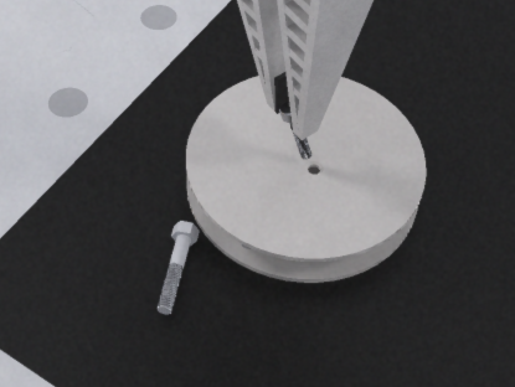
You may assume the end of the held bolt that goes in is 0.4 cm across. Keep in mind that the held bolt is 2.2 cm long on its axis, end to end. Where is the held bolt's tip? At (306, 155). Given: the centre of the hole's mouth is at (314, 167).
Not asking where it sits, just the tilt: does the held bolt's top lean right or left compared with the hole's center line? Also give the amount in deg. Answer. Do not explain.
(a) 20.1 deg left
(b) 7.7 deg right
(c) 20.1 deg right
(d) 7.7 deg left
a
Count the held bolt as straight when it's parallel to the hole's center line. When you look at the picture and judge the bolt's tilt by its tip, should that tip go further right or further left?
The tip should go further left.
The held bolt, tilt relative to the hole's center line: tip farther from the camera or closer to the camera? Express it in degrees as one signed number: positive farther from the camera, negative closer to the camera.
-8.6
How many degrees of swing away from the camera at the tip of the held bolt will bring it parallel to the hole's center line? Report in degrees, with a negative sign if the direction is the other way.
8.6
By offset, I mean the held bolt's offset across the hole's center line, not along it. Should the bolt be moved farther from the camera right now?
No
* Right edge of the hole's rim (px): (320, 168)
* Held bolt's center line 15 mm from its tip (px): (295, 123)
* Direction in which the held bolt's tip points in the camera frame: [0.31, 0.75, 0.58]
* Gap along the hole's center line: 4.2 mm
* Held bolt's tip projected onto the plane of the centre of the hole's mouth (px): (305, 163)
